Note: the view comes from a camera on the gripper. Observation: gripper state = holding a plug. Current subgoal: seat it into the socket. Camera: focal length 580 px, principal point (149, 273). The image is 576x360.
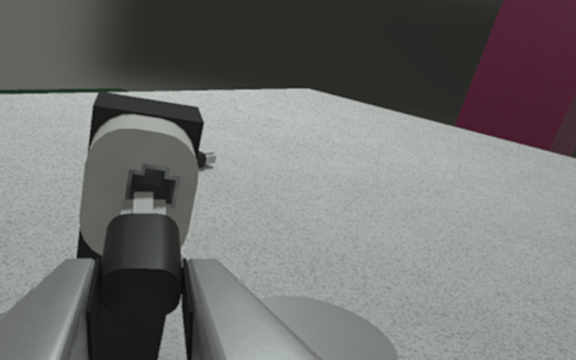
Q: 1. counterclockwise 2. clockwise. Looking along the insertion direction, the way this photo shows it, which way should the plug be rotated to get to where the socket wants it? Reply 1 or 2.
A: 2
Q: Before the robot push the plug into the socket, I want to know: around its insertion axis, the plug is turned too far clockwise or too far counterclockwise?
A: Too far counterclockwise
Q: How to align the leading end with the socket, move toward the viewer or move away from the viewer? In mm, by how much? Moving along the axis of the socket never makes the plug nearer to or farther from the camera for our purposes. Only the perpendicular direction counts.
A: 3.7 mm toward
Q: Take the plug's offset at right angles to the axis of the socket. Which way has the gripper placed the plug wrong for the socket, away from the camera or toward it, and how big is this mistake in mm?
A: Away from the camera, 3.7 mm.
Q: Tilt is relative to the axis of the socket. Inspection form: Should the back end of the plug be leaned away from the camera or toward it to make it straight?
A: The back end should be leaned 5° toward the camera.
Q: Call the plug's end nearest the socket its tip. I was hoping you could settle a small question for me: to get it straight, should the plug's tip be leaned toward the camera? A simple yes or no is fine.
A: No
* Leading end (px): (143, 210)
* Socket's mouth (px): (152, 189)
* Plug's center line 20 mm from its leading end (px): (142, 245)
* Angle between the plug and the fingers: 5 degrees
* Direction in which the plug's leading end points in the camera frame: [0.01, -0.52, 0.85]
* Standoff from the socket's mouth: 7.0 mm
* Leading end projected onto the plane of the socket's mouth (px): (144, 201)
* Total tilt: 5 degrees
